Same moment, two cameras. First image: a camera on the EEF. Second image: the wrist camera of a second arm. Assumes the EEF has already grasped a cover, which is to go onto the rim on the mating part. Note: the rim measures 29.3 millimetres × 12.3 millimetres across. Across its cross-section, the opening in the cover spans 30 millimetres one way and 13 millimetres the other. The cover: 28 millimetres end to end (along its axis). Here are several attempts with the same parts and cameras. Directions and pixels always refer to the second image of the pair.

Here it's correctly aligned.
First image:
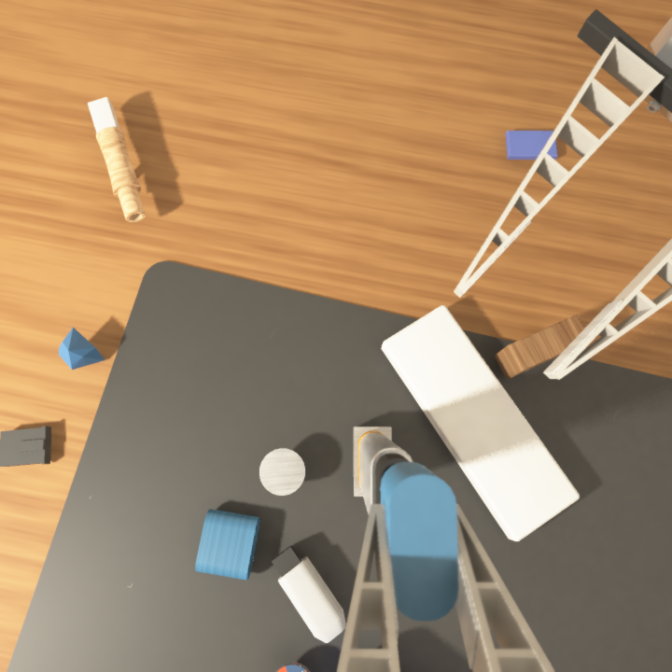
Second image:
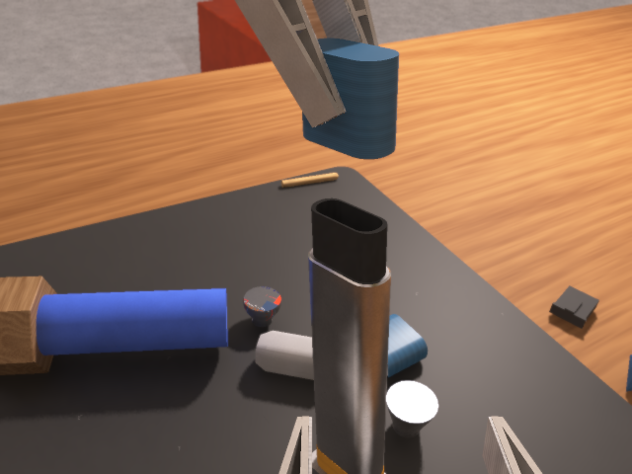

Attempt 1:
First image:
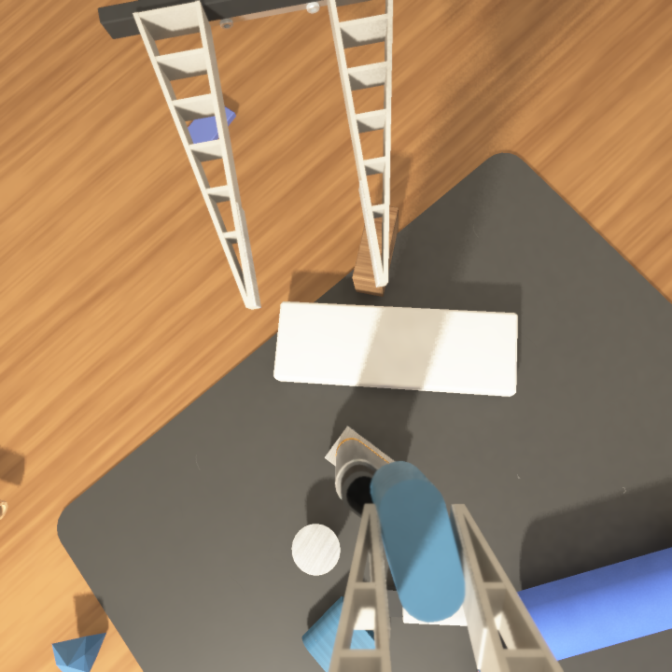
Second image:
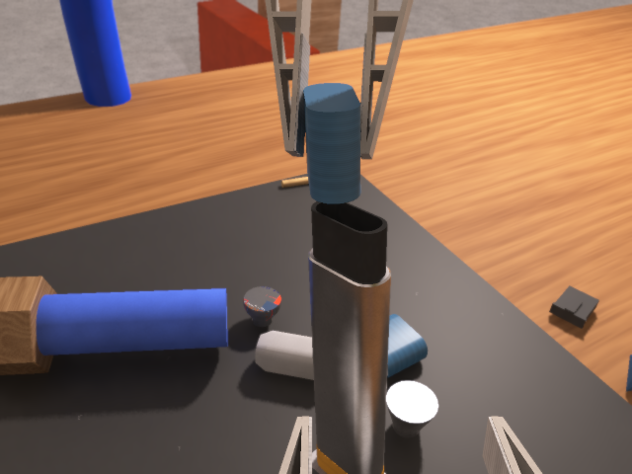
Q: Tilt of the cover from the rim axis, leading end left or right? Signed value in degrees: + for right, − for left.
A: +0.5
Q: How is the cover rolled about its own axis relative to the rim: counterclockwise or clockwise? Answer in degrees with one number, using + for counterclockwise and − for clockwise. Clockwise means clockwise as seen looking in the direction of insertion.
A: -39.7
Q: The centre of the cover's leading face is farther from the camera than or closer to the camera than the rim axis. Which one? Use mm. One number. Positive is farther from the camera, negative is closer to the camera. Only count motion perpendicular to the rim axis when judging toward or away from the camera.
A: +1.1
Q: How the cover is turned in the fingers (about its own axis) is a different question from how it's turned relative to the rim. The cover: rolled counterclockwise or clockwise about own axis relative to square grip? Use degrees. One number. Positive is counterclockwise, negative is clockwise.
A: +13.7
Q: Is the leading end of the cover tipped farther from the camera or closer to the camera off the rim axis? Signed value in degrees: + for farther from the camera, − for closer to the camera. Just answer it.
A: -2.6
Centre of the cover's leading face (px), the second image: (332, 182)
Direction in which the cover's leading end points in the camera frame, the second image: [0.04, 0.88, 0.47]

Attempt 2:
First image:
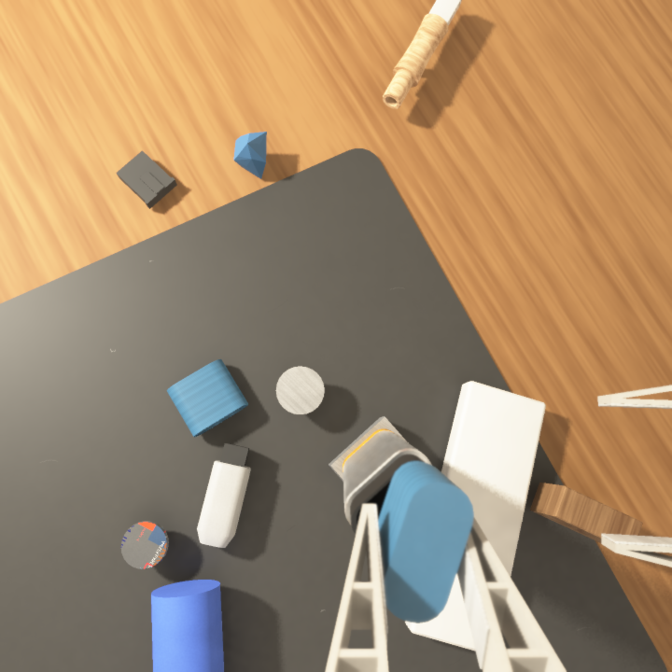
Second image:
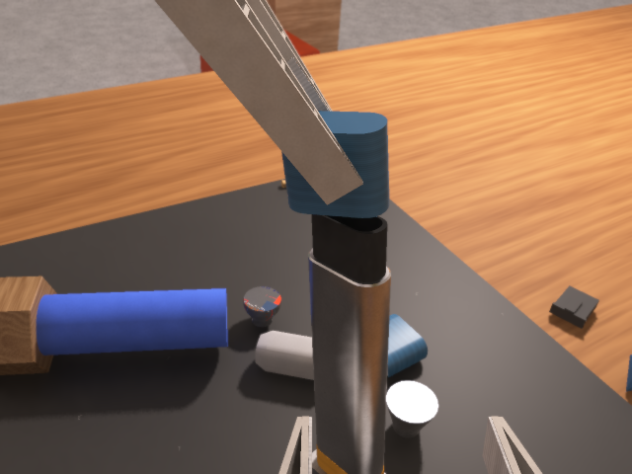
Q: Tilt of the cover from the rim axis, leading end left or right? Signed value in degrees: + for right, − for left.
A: +3.3
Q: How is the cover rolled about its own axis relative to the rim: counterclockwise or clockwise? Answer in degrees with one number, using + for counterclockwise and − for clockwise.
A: +29.9
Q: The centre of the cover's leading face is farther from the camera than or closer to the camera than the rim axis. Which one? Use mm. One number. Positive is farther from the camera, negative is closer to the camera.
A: -3.2
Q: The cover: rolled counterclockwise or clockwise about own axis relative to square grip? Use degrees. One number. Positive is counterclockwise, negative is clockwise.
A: -18.9
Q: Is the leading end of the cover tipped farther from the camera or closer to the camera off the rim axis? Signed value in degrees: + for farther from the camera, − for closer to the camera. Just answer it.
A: +3.2
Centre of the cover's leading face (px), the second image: (338, 203)
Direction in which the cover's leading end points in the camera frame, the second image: [0.09, 0.83, 0.55]

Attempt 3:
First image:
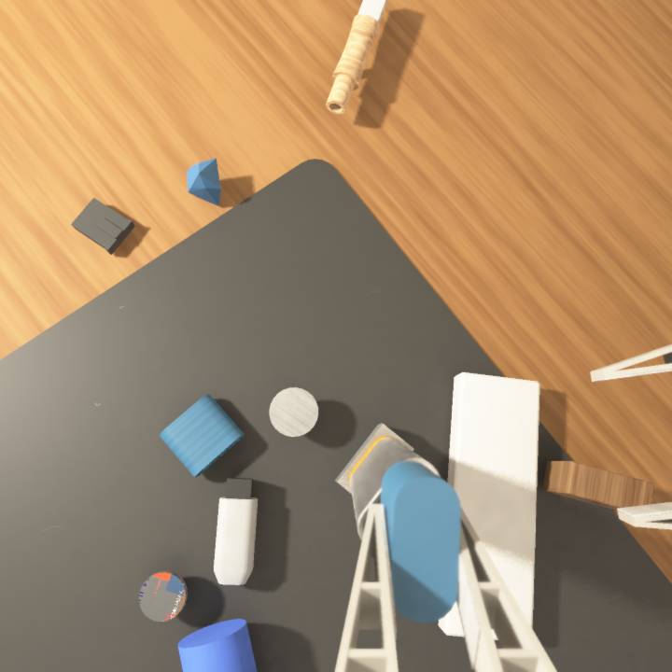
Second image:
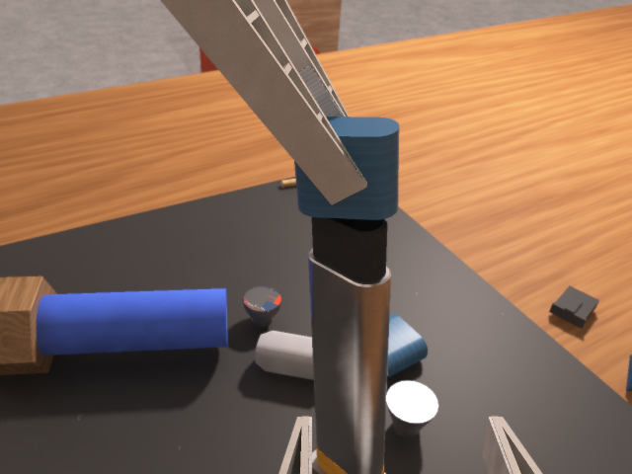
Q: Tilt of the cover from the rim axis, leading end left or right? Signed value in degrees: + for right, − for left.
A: +1.6
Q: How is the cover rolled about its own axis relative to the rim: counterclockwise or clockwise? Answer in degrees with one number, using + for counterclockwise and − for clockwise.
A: +35.4
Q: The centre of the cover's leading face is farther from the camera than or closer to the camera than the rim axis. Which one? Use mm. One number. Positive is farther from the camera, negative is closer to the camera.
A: +0.3
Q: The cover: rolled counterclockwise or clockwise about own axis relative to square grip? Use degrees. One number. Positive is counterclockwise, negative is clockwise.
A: -3.5
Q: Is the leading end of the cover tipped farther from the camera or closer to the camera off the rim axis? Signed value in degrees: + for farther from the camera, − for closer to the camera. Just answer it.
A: +1.5
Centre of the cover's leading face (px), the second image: (347, 207)
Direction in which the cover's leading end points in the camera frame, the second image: [0.06, 0.85, 0.53]
